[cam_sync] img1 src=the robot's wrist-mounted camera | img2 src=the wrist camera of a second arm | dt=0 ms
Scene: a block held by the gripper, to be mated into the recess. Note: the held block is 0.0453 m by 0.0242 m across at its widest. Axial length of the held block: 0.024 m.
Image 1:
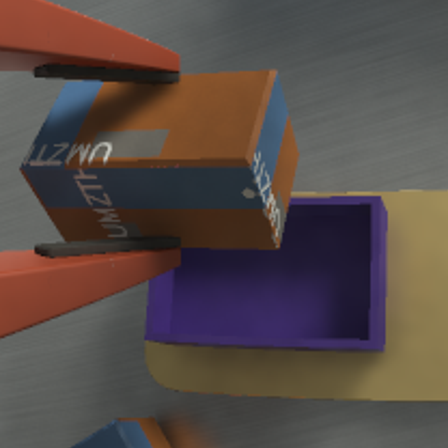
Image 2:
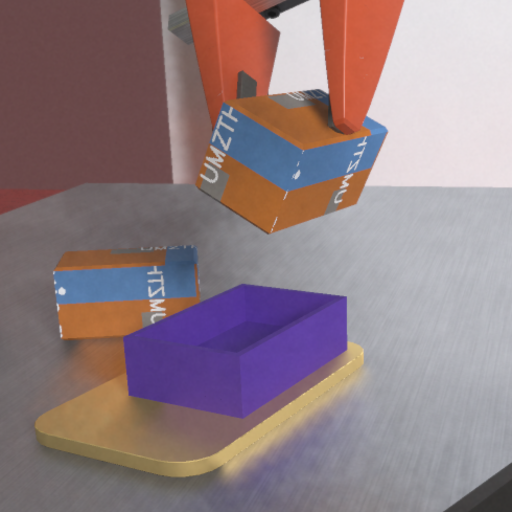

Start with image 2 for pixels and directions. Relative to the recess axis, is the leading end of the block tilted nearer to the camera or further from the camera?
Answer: Further
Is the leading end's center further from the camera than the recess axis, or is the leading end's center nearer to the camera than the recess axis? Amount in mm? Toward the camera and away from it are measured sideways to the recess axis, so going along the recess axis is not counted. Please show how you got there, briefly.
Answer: Image 2: leading end at (279, 198), recess at (241, 315)
Image 1: leading end at (183, 202), recess at (259, 270)
Let g be the gap along the axis, d the offset away from image 2's camera, and s the offset to the right in image 2
s ≈ 11.6 mm
In image 2 it looks 30.5 mm out along the axis: 0.96 g + 0.29 d - 0.01 s = 30.5
In image 1 it looks -3.4 mm across the axis (down is positive): 0.89 d - 0.46 s = -3.4
Solving: g = 31.2 mm, d = 2.2 mm
Answer: Further, 2.2 mm
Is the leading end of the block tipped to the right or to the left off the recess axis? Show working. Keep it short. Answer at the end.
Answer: Leading end at (279, 198)
20 mm back along its center line: (306, 129)
If it were straight, that would be at (276, 121)
The difference has a component of 28.8 px to the right
At about 3.89 px/mm, that's 28.8 / 3.89 = 7.4 mm
Its tail end leans asin(7.4 / 20) = 22° that way, so its leading end points to the left
Answer: Left
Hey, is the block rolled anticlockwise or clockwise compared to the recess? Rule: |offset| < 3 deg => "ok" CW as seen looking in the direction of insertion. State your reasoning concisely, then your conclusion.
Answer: Across its leading end, its midline runs from (246, 177) to (312, 219)
Matched to the recess, that would run from (246, 178) to (312, 219)
So it's rolled about 1° clockwise
Answer: ok
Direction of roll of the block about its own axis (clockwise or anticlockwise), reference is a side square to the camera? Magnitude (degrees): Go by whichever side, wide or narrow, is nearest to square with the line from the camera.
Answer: Clockwise, 26 deg
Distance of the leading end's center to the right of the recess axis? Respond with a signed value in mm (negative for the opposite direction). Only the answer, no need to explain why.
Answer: 11.6
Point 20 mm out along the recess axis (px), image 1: (234, 254)
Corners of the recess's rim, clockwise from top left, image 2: (133, 335), (244, 285), (337, 297), (237, 352)
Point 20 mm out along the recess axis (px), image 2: (237, 243)
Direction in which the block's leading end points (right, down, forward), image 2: [-0.35, 0.79, 0.50]
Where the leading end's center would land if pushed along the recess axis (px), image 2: (283, 311)
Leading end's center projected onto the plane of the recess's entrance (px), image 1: (229, 235)
